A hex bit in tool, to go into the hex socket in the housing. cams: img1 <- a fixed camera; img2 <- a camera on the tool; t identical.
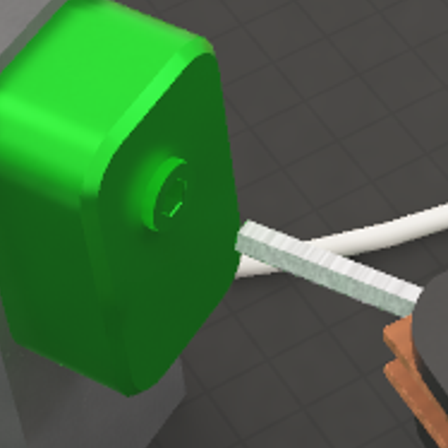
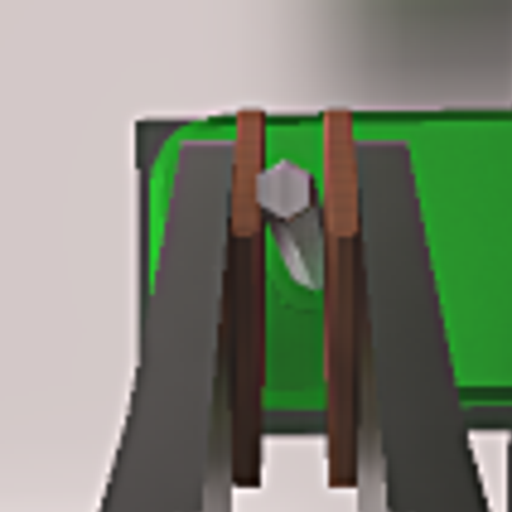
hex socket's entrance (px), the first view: (174, 197)
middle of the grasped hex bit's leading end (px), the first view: (243, 236)
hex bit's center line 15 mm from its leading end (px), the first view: (354, 280)
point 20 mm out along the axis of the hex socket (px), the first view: (319, 260)
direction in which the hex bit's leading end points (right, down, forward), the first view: [-0.87, -0.32, 0.39]
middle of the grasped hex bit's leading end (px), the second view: (315, 267)
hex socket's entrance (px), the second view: (315, 265)
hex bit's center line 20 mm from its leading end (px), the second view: (305, 242)
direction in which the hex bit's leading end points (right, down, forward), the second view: [0.05, 0.12, 0.99]
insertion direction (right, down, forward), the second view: [0.00, 0.12, 0.99]
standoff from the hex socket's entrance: 10.4 mm
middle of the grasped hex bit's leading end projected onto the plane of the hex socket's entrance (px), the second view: (314, 278)
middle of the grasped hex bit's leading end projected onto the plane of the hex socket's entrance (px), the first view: (168, 203)

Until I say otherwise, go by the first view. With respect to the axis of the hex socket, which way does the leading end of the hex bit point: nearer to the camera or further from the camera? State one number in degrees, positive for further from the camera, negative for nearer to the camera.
2

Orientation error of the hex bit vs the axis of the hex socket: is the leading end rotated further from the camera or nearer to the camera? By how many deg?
2° further

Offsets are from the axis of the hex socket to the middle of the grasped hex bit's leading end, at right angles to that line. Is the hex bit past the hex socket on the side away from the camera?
No

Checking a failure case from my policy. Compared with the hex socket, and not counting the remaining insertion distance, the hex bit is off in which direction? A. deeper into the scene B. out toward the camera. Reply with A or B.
B

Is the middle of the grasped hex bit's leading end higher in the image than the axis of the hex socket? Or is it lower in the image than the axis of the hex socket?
lower

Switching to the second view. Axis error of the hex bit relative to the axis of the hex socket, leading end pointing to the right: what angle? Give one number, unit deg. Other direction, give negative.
3

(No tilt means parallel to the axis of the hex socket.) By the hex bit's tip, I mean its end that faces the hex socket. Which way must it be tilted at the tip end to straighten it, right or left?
left
